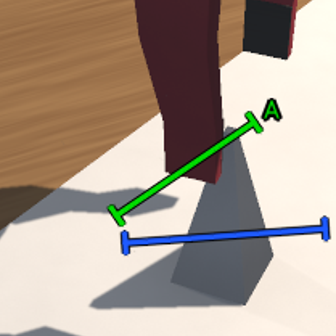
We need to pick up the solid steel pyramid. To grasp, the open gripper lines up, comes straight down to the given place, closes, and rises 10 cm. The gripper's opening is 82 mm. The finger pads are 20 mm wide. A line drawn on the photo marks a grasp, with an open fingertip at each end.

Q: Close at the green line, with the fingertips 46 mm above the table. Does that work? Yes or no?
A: No
